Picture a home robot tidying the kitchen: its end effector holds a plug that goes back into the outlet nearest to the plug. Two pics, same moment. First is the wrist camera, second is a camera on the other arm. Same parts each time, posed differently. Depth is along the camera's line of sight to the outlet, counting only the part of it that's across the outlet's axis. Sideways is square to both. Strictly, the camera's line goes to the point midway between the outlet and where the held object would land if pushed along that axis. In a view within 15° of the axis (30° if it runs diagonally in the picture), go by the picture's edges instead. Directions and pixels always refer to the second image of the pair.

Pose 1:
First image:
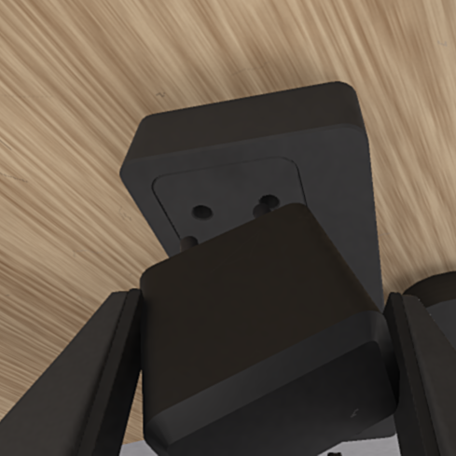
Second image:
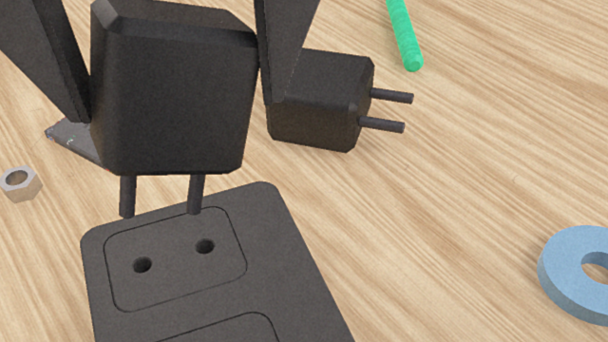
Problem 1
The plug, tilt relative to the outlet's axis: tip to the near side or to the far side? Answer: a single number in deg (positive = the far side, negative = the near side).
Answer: -10

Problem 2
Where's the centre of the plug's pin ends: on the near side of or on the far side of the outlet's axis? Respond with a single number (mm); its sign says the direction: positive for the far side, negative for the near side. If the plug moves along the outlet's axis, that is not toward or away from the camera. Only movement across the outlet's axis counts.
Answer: 6.0

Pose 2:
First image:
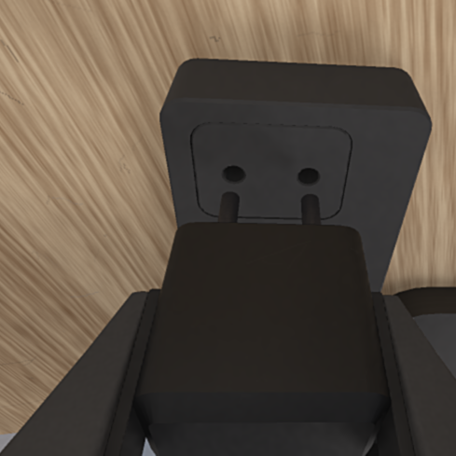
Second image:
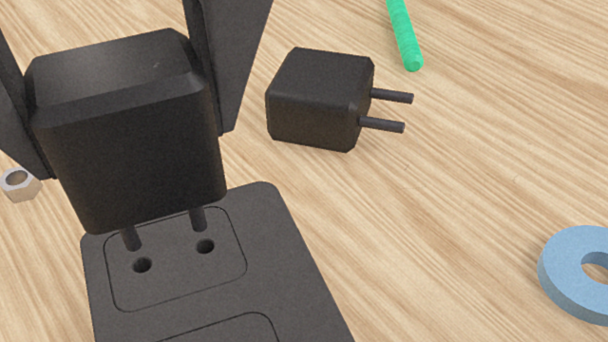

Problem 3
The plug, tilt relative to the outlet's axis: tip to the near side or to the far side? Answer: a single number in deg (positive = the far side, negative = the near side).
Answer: 0

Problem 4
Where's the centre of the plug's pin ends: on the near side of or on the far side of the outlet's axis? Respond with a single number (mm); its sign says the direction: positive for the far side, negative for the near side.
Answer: 0.0
